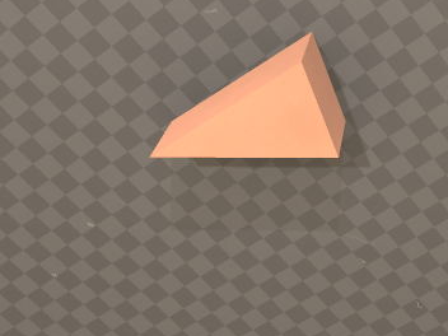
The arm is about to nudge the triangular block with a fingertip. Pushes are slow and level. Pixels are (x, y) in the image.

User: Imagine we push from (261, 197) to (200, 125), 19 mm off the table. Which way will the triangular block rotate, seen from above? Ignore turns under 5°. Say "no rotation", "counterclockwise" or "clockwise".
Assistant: clockwise
